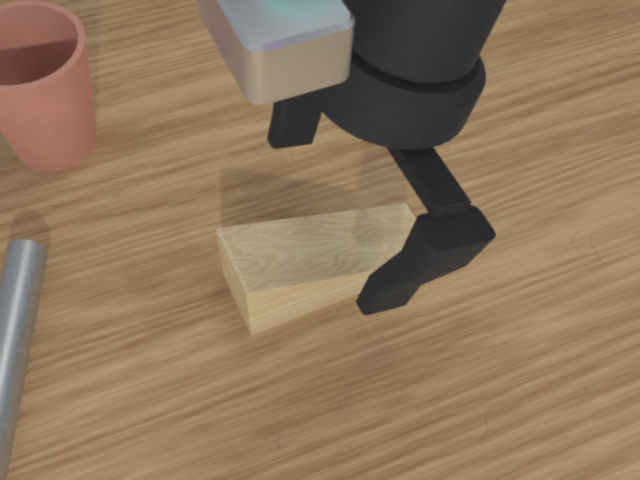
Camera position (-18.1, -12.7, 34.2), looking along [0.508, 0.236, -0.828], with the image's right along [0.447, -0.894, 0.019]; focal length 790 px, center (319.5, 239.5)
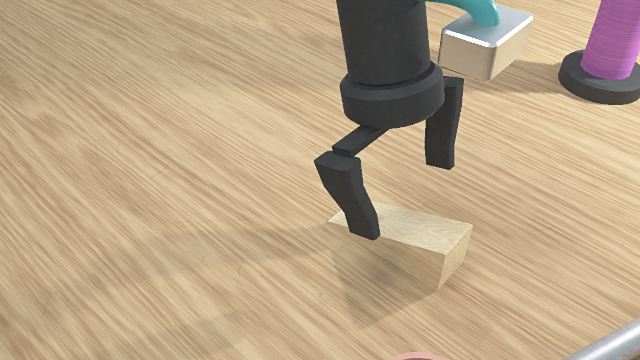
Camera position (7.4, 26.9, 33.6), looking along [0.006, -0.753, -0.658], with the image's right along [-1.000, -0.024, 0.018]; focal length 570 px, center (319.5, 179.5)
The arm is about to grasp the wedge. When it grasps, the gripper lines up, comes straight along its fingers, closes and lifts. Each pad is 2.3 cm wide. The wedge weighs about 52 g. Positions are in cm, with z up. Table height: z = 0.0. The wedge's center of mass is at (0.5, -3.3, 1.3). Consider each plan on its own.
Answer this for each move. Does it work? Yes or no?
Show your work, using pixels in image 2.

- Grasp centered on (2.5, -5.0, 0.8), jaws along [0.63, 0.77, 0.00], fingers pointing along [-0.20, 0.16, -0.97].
Open fingertips: (348, 260) and (414, 199)
Their height above the table: 0.8 cm
Way in: clear.
The fingers overlap it by 1.0 cm from their tips.
Width at the pads: 3.8 cm
Once gripped, the pads press on it head-on.
Weight: about 52 g
Center of mass: (411, 239)
The pads can hold that.
Answer: Yes

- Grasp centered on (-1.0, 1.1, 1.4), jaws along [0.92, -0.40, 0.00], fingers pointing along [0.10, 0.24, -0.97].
Open fingertips: (379, 264) and (502, 308)
Their height above the table: 1.4 cm
Way in: clear.
The fingers overlap it by 2.9 cm from their tips.
They only catch its edge, so the first finger pushes it aside.
Answer: No

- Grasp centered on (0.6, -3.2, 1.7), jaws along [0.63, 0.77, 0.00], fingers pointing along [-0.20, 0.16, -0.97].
Open fingertips: (376, 271) and (442, 206)
Their height above the table: 1.7 cm
Way in: clear.
The fingers overlap it by 1.0 cm from their tips.
Width at the pads: 3.7 cm
Once gripped, the pads press on it head-on.
Weight: about 52 g
Center of mass: (411, 239)
The pads can hold that.
Answer: Yes

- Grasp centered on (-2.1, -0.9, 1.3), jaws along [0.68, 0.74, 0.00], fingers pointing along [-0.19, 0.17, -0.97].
Open fingertips: (412, 300) and (481, 233)
Their height above the table: 1.3 cm
Way in: clear.
The fingers overlap it by 2.6 cm from their tips.
Width at the pads: 3.8 cm
Once gripped, the pads press on it head-on.
Weight: about 52 g
Center of mass: (411, 239)
The pads can hold that.
Answer: Yes

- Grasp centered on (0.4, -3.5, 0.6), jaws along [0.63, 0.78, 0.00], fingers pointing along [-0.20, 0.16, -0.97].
Open fingertips: (377, 278) and (441, 213)
Their height above the table: 0.6 cm
Way in: clear.
The fingers overlap it by 2.0 cm from their tips.
Width at the pads: 3.8 cm
Once gripped, the pads press on it head-on.
Weight: about 52 g
Center of mass: (411, 239)
The pads can hold that.
Answer: Yes

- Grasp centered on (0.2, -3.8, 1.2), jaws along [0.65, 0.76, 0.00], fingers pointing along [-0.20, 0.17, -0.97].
Open fingertips: (380, 269) and (446, 206)
Their height above the table: 1.2 cm
Way in: clear.
The fingers overlap it by 1.5 cm from their tips.
Width at the pads: 3.8 cm
Once gripped, the pads press on it head-on.
Weight: about 52 g
Center of mass: (411, 239)
The pads can hold that.
Answer: Yes
